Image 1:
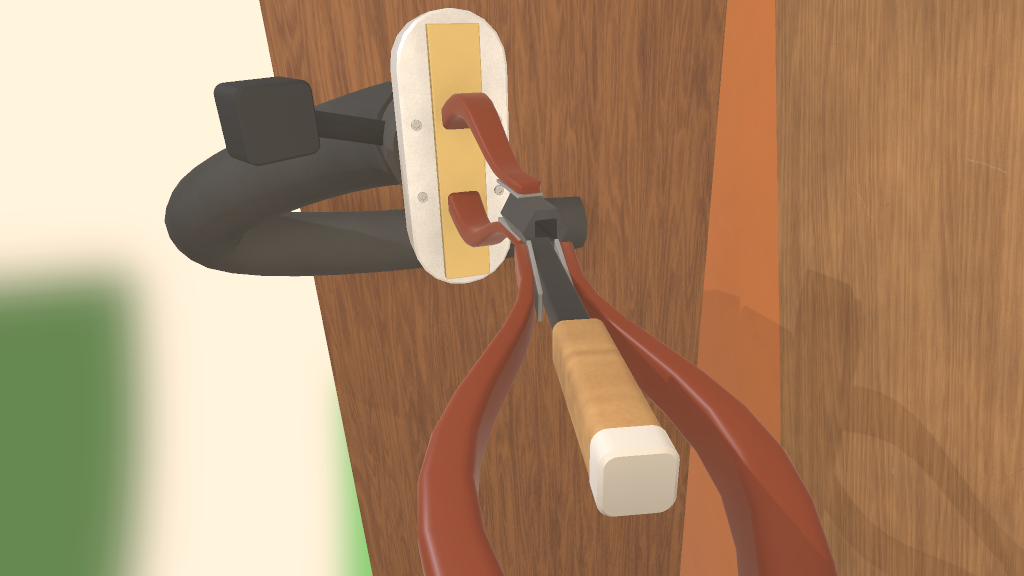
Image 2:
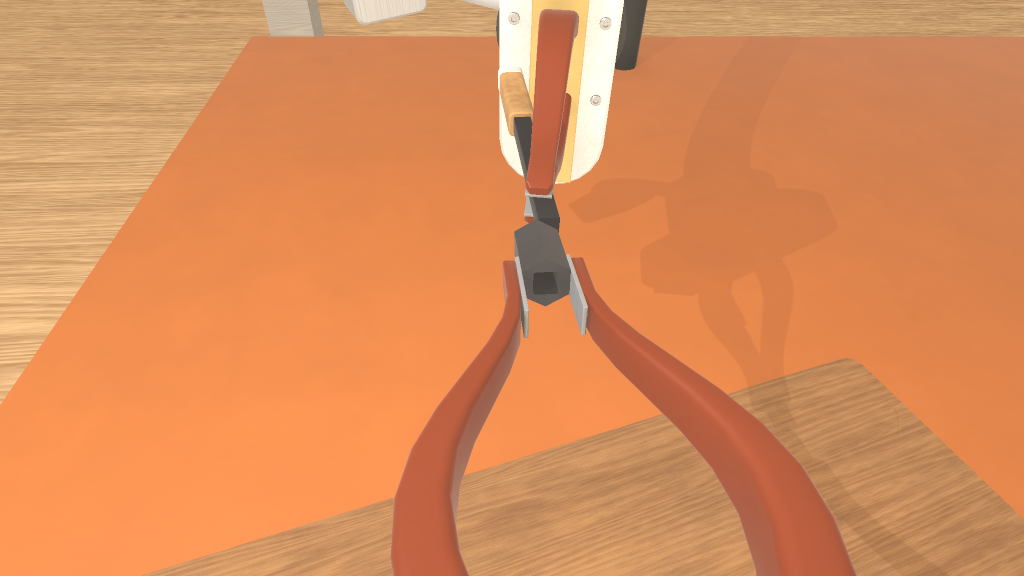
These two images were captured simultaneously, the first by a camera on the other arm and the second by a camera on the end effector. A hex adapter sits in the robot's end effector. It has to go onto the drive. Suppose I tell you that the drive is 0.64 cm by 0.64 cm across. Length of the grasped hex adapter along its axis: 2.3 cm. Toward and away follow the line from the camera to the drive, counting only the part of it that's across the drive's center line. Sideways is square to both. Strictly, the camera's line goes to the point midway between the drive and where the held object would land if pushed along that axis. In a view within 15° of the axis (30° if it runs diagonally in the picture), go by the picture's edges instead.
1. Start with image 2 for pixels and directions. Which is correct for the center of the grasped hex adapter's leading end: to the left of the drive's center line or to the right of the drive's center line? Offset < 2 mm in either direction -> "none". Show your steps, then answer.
Leading end at (535, 241), drive at (548, 226)
Gap along the axis ≈ 3.0 mm
Pushed straight on, it lands at (534, 234)
Its miss has a component of 16.3 px to the left
Scale that way ≈ 3.4 px/mm
Offset = 16.3 / 3.4 = 4.8 mm
So: left
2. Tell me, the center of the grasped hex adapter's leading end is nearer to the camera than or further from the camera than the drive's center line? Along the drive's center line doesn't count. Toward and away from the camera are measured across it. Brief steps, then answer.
Image 2: leading end at (535, 241), drive at (548, 226)
Image 1: leading end at (546, 230), drive at (537, 248)
Let g be the gap along the axis, d the offset away from image 2's camera, and s the offset to the right in image 2
s ≈ -4.8 mm
In image 2 it looks 3.1 mm out along the axis: 0.64 g + 0.77 d + 0.02 s = 3.1
In image 1 it looks 3.8 mm out along the axis: 0.32 g - 0.54 d - 0.78 s = 3.8
Solving: g = 3.0 mm, d = 1.7 mm
So: further
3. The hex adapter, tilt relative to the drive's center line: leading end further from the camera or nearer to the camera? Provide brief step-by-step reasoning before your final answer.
Leading end at (535, 241)
20 mm back along its center line: (544, 276)
If it were straight, that would be at (546, 288)
The difference has a component of 11.2 px nearer to the camera
At about 2.66 px/mm, that's 11.2 / 2.66 = 4.2 mm
Its rear end leans asin(4.2 / 20) = 12° that way, so its leading end points further from the camera
So: further
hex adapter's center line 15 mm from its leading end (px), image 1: (529, 217)
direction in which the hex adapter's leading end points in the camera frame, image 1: [0.29, 0.37, -0.88]
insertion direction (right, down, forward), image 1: [0.08, 0.36, -0.93]
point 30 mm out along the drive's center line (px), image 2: (567, 299)
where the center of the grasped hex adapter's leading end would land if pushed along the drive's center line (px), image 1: (547, 233)
